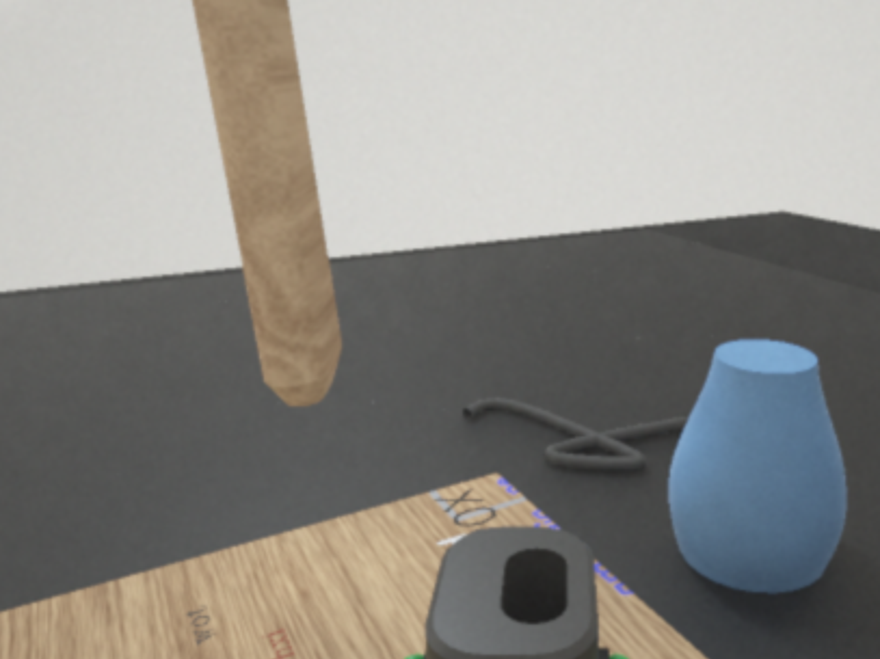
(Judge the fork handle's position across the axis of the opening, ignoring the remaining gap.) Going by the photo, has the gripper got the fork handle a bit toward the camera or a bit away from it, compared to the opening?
A bit away from the camera, 5.8 mm.
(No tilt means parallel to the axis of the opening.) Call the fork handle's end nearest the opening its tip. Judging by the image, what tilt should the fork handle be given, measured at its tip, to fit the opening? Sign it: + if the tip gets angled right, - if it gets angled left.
-4°
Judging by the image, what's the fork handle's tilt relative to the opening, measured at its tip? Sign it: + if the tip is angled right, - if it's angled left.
4°
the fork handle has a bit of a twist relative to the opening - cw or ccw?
ccw
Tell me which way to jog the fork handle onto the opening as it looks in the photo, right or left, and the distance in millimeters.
Right, 27.8 millimeters
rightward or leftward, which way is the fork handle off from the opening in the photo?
leftward
